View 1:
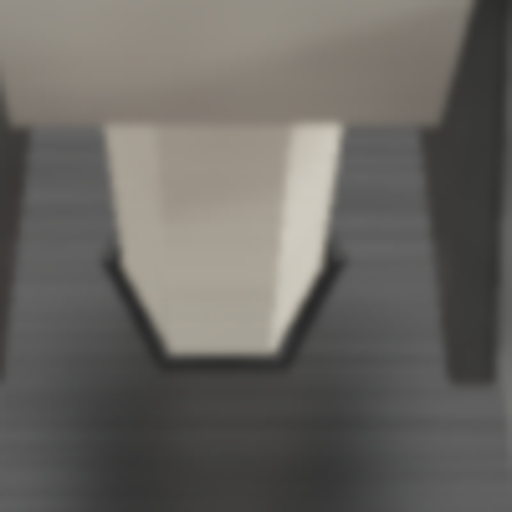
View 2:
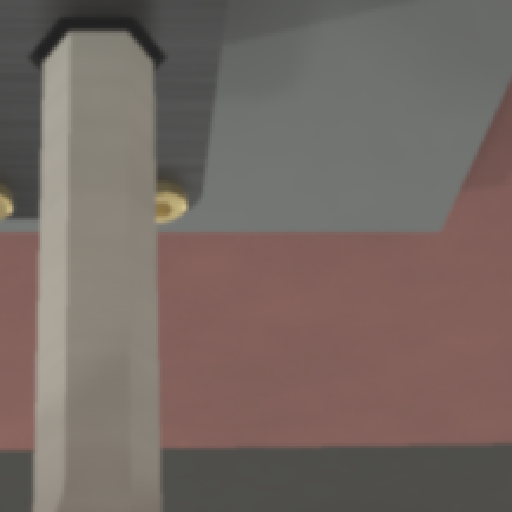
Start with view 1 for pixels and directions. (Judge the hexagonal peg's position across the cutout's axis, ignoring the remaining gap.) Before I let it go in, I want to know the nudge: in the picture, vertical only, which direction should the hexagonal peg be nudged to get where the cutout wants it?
Up

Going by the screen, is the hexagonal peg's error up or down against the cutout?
The error is down on the screen.
